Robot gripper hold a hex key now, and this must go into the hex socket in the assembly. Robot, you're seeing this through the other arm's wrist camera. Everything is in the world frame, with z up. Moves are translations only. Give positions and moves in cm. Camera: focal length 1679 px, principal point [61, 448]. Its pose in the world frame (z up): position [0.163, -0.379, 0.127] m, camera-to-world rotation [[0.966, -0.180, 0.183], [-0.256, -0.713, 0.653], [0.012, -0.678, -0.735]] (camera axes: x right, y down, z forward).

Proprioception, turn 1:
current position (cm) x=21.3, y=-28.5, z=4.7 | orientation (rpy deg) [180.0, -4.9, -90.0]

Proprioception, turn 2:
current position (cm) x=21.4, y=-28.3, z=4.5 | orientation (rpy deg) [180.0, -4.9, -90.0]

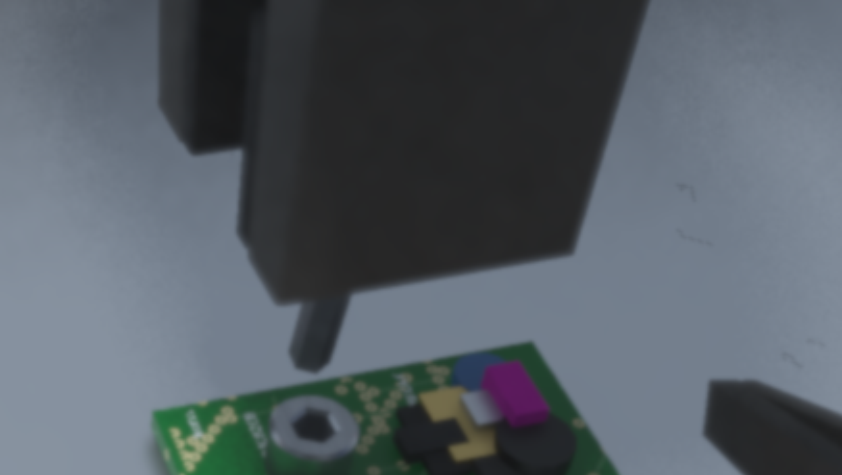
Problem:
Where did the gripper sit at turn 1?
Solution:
x=21.3, y=-28.5, z=4.7
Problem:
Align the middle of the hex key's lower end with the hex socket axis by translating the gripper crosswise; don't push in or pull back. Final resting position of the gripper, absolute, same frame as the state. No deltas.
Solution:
x=21.6, y=-28.3, z=4.5
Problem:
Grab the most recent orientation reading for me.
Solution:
[180.0, -4.9, -90.0]
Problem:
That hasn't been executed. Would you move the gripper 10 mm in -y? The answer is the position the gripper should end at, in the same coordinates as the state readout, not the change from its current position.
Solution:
x=21.4, y=-29.3, z=4.5
